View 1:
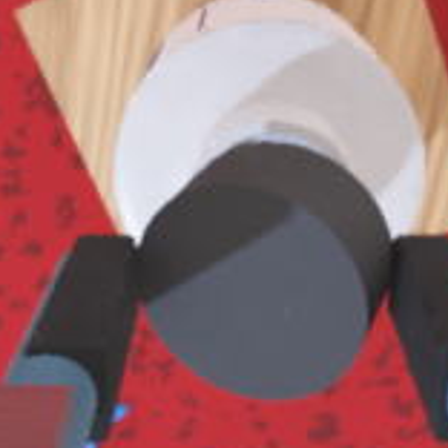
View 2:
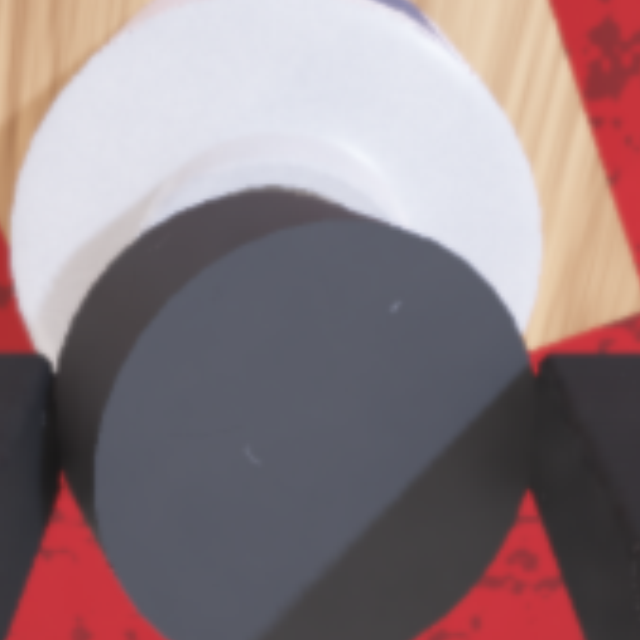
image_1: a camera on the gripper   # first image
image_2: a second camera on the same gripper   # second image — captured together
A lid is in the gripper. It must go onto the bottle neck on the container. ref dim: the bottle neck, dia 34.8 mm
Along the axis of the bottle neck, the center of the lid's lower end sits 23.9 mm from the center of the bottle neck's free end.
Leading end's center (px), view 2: [256, 393]
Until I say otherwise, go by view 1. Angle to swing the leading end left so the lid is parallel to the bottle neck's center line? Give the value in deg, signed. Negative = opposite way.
22
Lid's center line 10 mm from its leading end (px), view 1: [264, 273]
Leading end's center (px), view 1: [283, 246]
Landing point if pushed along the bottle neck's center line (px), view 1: [278, 202]
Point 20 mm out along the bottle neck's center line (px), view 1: [275, 238]
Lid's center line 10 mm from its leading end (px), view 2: [295, 425]
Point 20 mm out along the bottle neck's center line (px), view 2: [270, 375]
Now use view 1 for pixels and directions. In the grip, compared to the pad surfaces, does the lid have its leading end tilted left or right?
Right
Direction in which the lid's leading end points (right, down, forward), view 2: [-0.37, -0.18, 0.91]
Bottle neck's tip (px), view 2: [274, 304]
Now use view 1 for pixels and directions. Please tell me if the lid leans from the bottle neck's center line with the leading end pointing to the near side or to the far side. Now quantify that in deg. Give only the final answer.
5° to the near side
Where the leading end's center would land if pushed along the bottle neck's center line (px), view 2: [263, 304]
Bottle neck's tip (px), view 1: [271, 202]
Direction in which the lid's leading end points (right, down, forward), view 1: [0.37, -0.44, 0.82]
